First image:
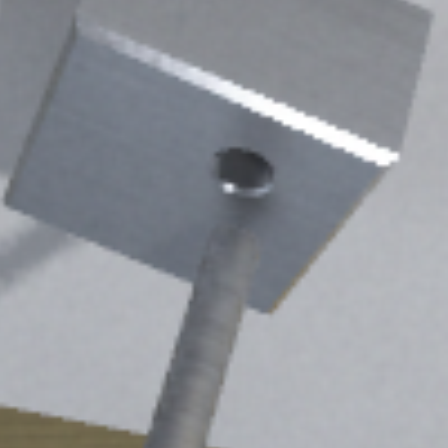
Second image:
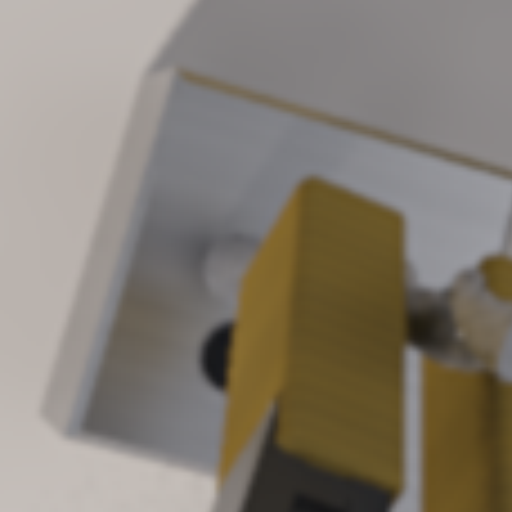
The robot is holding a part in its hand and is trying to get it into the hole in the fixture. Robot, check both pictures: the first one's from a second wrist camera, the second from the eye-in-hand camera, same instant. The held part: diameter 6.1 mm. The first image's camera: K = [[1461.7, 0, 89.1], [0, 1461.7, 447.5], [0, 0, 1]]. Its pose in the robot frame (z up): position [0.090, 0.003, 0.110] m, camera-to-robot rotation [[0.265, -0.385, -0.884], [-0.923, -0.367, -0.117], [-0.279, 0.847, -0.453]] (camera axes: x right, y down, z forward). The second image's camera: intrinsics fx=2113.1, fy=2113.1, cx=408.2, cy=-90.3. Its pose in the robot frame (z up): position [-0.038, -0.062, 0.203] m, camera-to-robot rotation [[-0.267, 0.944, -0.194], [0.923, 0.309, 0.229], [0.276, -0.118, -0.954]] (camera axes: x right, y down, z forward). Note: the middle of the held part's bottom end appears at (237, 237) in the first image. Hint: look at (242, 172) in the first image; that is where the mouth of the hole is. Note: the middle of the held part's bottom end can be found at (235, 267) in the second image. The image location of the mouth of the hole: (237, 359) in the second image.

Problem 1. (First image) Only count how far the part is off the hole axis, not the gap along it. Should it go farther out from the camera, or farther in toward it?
Farther in toward the camera, 8.3 mm.
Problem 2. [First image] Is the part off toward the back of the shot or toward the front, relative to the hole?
Toward the back
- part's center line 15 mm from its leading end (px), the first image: (204, 346)
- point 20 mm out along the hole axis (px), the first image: (196, 322)
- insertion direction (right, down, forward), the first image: [0.28, -0.85, 0.45]
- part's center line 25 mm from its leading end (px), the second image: (297, 281)
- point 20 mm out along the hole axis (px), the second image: (285, 379)
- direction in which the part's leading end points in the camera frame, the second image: [-0.28, 0.12, 0.95]
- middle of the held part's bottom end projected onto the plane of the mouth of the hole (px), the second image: (230, 266)
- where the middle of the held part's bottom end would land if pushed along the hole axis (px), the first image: (241, 221)
